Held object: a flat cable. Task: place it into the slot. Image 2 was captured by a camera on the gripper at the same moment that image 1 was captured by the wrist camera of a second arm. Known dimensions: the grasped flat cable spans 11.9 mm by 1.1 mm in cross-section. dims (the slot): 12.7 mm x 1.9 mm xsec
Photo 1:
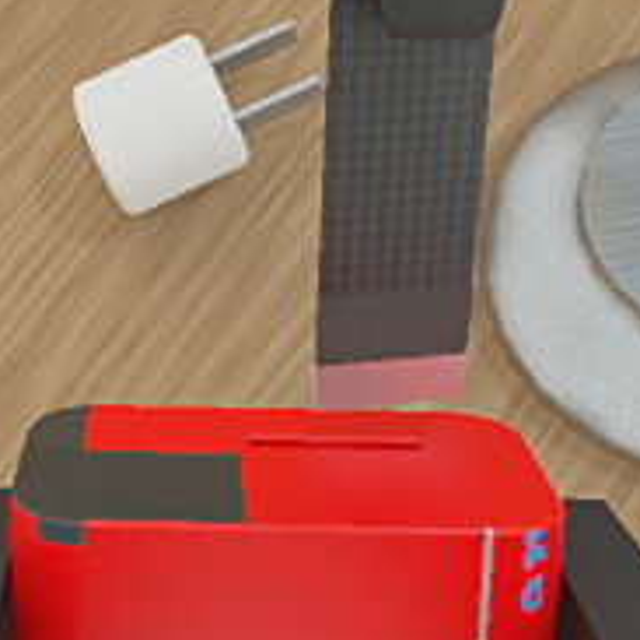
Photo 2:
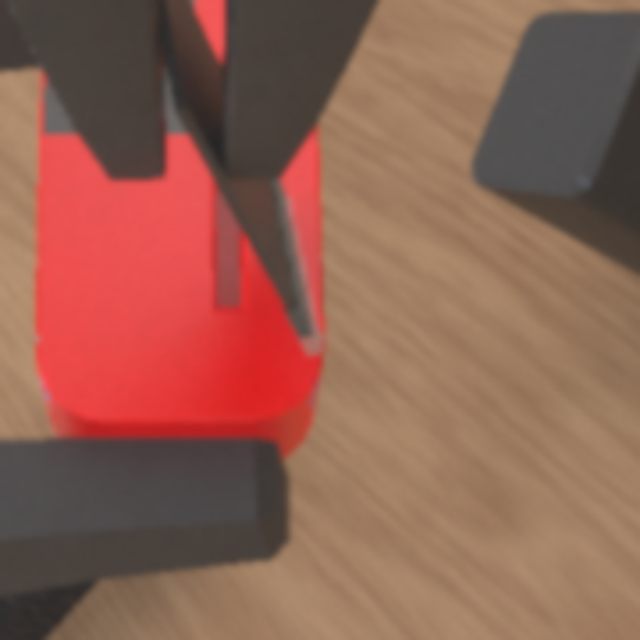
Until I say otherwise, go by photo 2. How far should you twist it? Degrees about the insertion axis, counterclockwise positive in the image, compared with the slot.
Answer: -10
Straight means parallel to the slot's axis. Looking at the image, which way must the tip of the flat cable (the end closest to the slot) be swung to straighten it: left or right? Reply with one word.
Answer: left
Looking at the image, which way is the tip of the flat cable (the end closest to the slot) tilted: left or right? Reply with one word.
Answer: right
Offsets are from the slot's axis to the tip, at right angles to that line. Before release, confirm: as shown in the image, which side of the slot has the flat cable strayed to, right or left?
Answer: Right
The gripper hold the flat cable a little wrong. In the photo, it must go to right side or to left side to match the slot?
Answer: Left side
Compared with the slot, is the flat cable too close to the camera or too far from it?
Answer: Too close
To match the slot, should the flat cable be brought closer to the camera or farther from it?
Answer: Farther
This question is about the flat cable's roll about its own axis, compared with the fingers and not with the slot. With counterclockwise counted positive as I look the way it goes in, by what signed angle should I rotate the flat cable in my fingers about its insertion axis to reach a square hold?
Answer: -10°
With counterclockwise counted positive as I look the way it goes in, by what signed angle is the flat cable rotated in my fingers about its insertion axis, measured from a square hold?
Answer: 10°
